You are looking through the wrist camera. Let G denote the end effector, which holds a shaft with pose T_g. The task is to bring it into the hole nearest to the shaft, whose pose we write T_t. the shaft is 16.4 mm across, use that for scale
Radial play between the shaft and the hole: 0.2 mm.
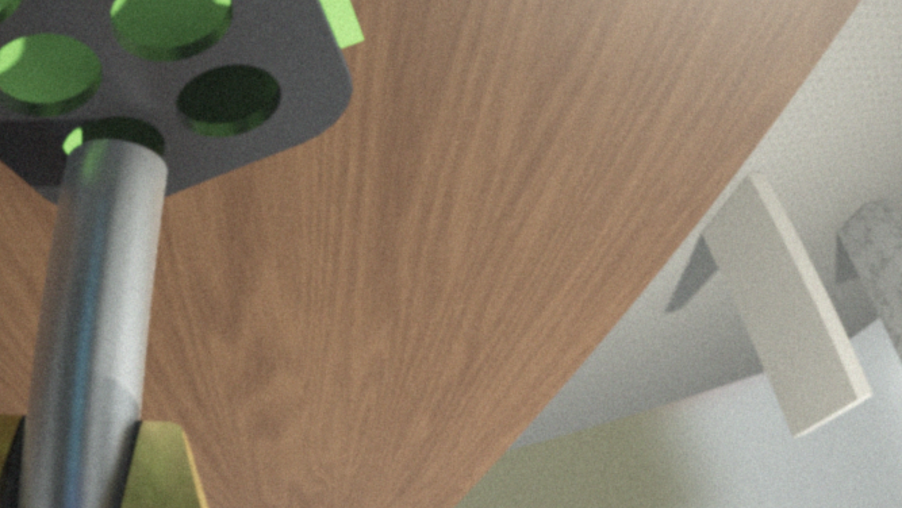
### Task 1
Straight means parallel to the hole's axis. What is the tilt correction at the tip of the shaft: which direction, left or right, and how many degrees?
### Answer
Left, 13°
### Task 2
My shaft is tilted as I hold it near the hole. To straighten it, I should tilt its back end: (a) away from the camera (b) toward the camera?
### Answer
b
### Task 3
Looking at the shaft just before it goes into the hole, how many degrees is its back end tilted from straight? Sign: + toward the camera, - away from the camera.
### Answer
-9°
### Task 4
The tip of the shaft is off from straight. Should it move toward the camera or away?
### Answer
away
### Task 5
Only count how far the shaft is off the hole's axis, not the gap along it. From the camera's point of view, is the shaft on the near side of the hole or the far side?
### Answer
The far side.
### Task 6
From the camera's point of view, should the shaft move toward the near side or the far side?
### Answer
Toward the near side.
